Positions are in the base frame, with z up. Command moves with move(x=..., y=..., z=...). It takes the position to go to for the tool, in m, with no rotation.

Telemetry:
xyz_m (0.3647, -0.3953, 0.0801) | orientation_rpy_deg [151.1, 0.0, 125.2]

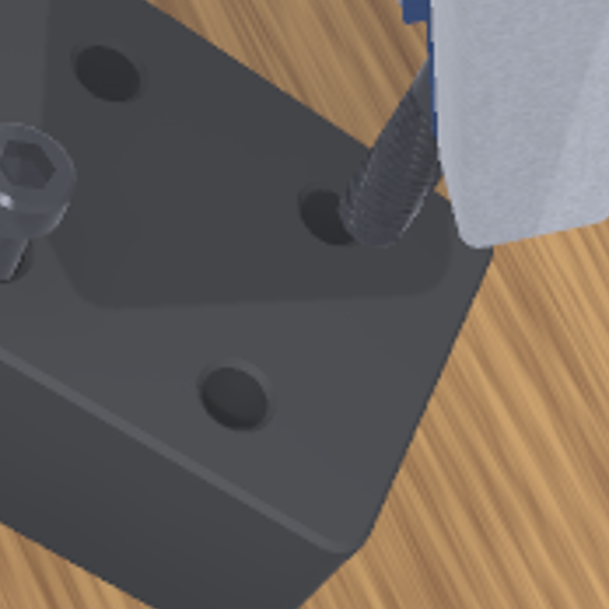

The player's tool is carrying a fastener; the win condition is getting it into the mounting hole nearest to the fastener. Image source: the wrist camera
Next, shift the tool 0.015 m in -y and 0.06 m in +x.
move(x=0.4247, y=-0.4103, z=0.0801)

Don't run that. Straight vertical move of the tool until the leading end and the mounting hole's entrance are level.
move(x=0.3647, y=-0.3953, z=0.0492)
